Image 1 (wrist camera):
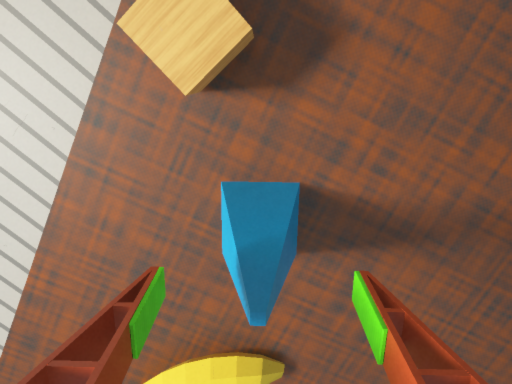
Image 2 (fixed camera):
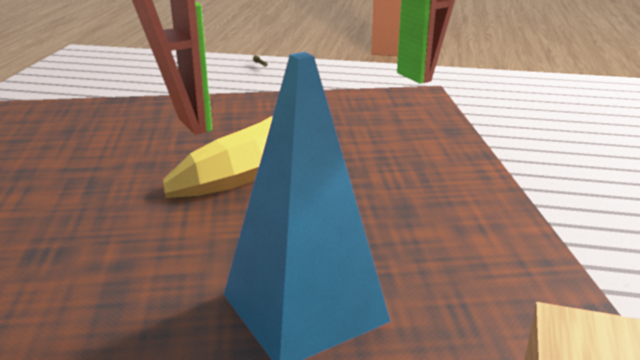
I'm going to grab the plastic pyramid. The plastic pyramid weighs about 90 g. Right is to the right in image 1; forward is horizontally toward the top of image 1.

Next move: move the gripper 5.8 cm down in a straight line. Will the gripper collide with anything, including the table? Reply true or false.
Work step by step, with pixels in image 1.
Path of the gripper's tip: (258, 283) to (259, 228)
Height above the table: 9.3 cm to 3.6 cm
Nothing is in the way.
Answer: false
